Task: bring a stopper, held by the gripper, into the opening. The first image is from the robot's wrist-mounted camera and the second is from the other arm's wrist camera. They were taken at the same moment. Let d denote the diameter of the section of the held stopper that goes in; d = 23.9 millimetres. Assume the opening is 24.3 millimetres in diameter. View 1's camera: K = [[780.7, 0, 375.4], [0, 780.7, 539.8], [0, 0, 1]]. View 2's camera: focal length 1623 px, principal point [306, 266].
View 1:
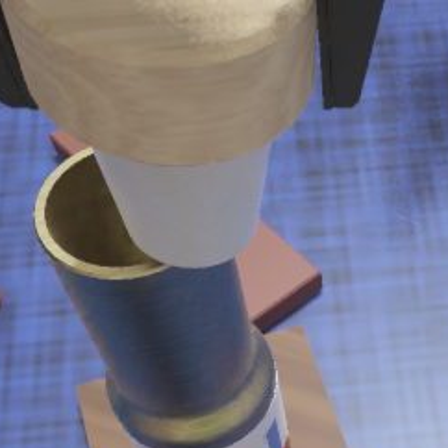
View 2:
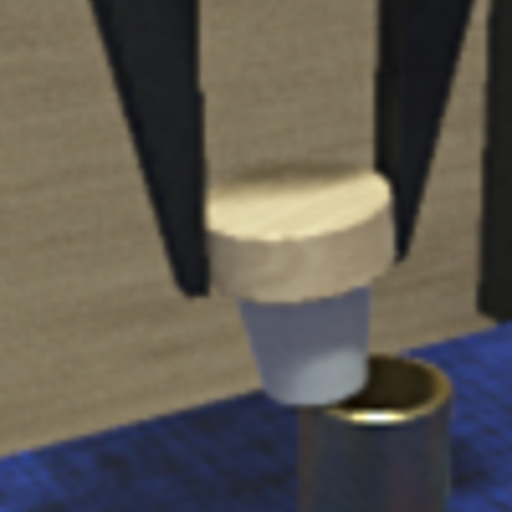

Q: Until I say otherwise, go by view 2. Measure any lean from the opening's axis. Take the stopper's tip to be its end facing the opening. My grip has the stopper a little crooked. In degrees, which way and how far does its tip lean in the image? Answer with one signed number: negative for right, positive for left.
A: -6°

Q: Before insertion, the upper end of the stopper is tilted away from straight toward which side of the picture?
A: Left

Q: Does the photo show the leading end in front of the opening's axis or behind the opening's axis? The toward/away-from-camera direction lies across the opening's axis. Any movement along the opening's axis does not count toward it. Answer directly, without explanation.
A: in front

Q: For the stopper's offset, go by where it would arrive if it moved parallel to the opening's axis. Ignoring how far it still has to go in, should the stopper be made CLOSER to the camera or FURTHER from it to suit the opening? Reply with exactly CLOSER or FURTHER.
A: FURTHER

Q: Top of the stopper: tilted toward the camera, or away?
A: Toward

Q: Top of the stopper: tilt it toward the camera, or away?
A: Away
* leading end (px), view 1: [192, 217]
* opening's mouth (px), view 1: [126, 203]
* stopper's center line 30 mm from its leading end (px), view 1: [165, 8]
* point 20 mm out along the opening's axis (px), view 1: [79, 78]
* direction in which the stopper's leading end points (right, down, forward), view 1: [-0.12, 0.39, 0.91]
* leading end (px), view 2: [314, 379]
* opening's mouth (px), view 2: [375, 383]
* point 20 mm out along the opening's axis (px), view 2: [377, 281]
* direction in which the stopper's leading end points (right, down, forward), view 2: [0.11, 0.91, 0.41]
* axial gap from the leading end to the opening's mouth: 1 mm
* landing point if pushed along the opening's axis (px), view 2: [314, 385]
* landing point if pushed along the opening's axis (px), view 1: [194, 223]
